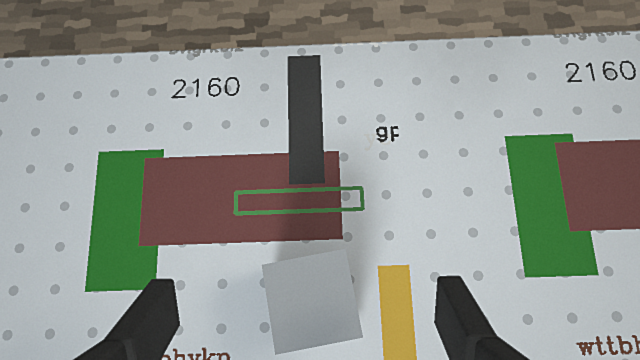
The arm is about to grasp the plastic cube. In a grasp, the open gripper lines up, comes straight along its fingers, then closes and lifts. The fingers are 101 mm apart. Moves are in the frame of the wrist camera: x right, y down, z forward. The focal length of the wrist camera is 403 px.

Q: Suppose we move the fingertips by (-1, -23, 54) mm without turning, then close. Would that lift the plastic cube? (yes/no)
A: no
